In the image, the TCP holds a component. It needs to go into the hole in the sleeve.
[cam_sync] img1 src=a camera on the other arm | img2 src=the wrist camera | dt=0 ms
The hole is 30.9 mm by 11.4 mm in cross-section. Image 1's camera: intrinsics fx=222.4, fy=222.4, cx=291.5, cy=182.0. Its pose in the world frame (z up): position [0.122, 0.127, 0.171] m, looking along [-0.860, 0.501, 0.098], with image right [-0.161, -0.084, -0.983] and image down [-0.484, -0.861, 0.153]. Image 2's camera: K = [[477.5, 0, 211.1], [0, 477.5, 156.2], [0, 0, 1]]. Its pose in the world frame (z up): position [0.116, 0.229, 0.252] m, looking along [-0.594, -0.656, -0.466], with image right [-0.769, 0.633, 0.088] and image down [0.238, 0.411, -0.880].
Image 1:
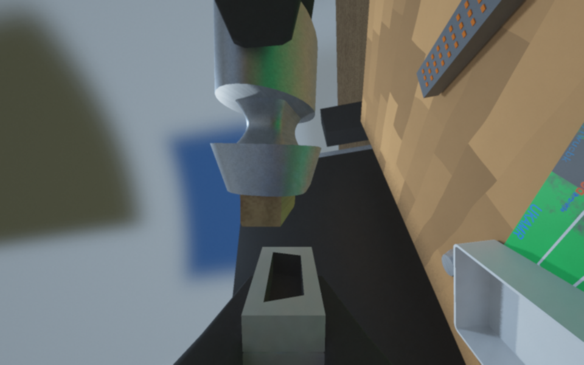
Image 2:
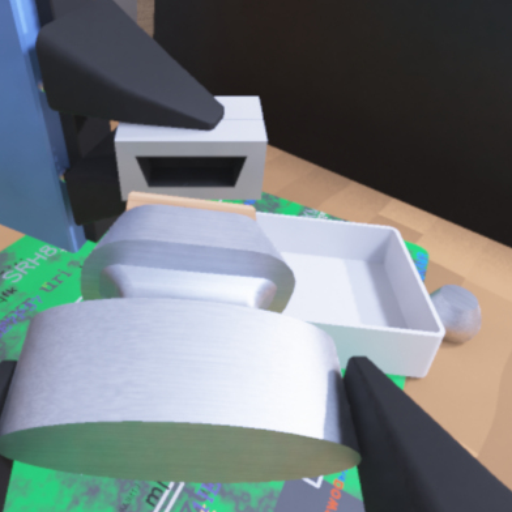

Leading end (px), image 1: [273, 214]
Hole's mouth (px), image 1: [285, 272]
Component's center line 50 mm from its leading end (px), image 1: [275, 51]
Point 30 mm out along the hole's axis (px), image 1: [285, 185]
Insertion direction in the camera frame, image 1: [0.00, 0.99, 0.14]
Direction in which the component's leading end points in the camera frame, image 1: [-0.03, 0.99, 0.14]
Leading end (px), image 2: [189, 213]
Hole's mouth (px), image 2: [191, 172]
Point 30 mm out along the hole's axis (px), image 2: [190, 254]
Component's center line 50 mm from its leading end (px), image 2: [185, 438]
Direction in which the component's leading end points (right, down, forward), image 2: [-0.02, -0.63, 0.78]
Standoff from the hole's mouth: 20.6 mm
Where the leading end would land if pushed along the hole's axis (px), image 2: [190, 160]
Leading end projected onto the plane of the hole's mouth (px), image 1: [273, 272]
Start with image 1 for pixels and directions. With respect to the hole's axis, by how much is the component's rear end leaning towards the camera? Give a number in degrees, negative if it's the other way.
0
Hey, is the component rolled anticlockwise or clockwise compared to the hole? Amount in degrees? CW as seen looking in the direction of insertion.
Clockwise, 10°
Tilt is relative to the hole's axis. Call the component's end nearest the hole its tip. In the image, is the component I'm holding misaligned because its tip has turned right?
No
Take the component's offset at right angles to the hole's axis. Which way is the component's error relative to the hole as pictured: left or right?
Left
